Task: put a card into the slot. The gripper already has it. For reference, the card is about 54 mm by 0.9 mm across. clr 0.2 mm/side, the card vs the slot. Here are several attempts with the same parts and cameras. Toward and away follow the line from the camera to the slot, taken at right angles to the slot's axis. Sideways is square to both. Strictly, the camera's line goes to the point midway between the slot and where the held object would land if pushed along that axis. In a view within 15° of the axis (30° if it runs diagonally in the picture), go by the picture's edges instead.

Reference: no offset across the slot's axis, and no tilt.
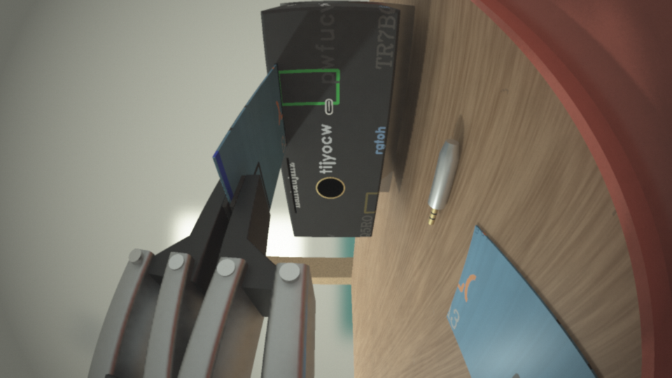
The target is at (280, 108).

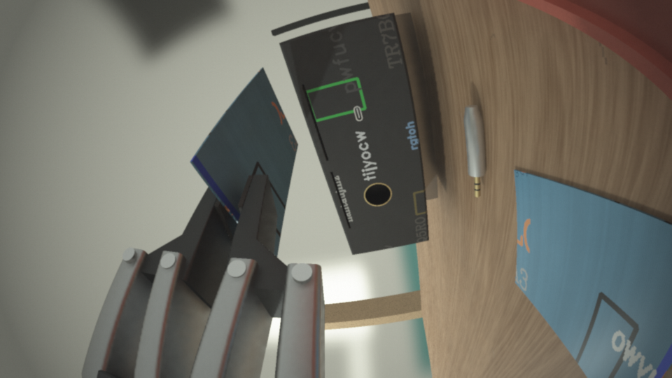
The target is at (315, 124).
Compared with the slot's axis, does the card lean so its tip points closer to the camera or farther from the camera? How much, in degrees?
7.0° closer

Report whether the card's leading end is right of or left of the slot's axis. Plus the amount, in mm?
23.7 mm left

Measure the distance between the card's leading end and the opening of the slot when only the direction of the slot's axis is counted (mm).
14.5

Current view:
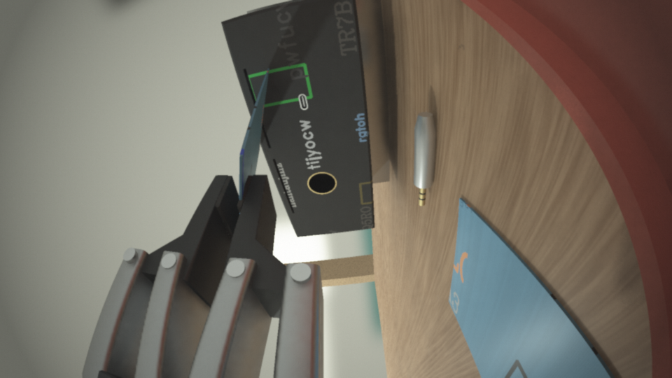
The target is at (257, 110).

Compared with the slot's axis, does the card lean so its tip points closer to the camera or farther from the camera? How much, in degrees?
3.5° farther

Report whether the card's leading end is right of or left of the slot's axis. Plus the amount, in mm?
3.1 mm right

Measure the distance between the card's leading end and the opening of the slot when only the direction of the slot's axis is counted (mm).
1.1

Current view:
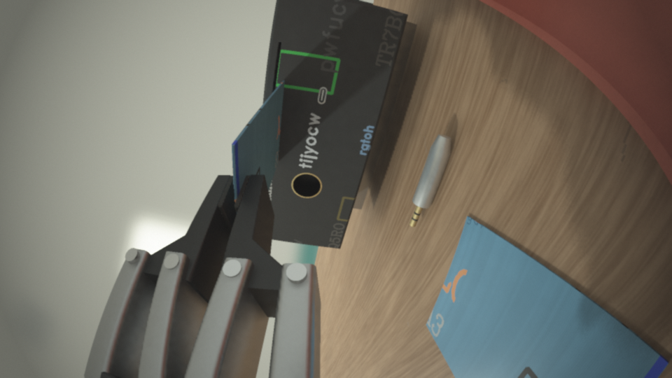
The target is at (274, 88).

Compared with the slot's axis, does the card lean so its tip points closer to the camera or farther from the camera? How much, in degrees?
0.6° farther

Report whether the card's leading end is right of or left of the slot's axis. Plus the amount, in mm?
14.4 mm right

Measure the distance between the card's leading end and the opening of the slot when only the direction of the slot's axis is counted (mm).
0.4

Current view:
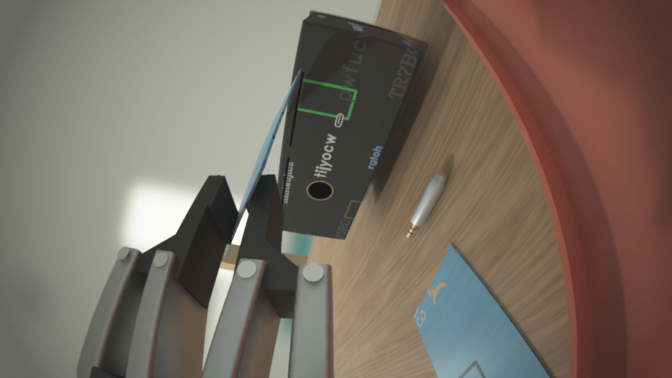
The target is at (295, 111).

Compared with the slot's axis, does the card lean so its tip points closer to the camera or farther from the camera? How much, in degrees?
0.0°

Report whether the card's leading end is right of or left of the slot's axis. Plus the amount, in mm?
9.6 mm left

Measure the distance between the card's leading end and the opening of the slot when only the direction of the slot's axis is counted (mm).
11.2

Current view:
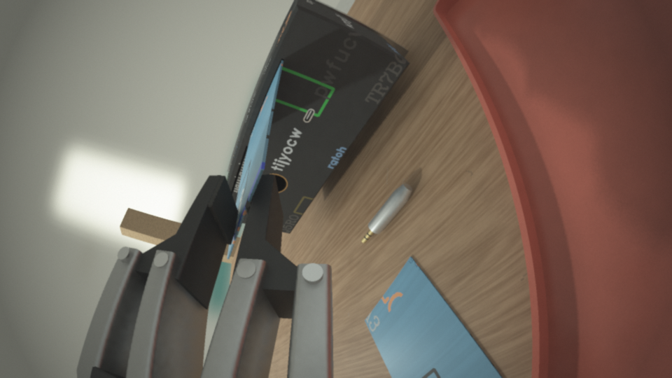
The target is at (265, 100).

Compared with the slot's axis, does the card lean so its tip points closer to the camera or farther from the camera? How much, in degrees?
0.1° farther

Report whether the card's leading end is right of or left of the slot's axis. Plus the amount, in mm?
0.1 mm right

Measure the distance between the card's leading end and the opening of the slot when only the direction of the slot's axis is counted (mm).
0.9
